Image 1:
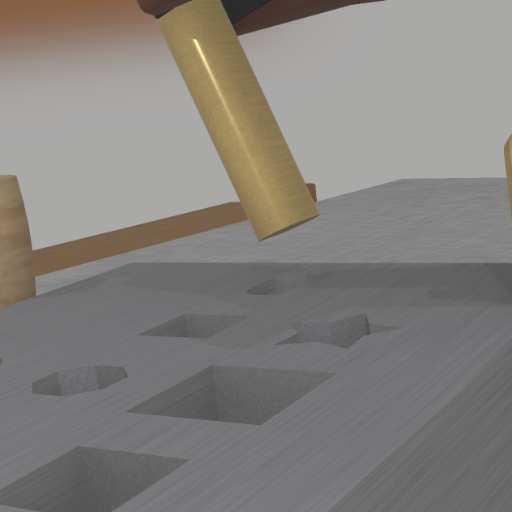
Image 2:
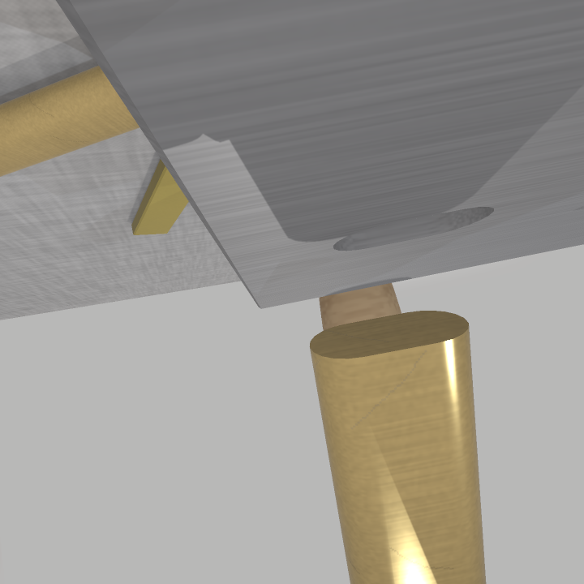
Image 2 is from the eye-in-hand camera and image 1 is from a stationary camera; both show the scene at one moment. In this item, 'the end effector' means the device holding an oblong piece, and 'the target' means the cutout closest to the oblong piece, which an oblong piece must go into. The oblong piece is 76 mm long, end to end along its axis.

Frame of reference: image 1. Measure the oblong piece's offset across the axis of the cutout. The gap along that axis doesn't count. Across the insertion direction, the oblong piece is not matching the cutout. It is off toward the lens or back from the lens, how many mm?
Back from the lens, 4.5 mm.
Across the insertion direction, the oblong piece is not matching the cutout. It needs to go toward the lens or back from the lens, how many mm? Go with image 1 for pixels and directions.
Toward the lens, 4.5 mm.
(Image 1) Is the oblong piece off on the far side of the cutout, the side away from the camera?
Yes
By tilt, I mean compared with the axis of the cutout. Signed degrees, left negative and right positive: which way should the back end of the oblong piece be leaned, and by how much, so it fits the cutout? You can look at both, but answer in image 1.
+19°
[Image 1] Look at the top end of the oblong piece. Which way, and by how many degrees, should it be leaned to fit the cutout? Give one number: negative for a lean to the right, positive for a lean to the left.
-19°
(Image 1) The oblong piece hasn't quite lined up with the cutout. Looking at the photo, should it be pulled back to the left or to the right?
It should be pulled back to the left.
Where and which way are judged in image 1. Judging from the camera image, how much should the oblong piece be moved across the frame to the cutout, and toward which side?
2.8 mm toward the left
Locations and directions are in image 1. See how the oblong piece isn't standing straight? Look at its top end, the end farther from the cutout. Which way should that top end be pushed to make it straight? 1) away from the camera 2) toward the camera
2
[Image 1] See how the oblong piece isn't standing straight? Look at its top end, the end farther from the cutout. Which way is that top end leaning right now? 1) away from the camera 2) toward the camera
1
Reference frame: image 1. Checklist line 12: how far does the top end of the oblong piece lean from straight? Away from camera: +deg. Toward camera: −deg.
12°
